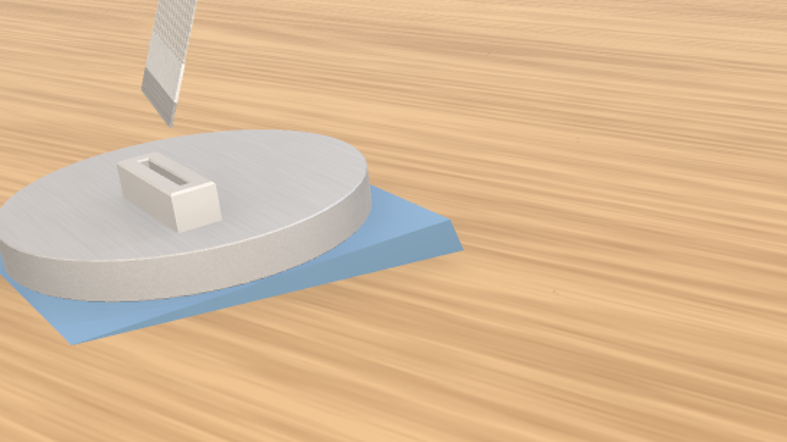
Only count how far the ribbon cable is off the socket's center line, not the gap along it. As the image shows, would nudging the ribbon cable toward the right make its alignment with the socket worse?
Yes
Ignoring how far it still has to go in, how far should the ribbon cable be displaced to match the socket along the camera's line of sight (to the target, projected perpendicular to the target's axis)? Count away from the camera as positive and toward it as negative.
+2.1 mm
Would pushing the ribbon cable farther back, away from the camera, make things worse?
No
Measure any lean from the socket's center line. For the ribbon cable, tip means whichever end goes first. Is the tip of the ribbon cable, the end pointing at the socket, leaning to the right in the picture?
No
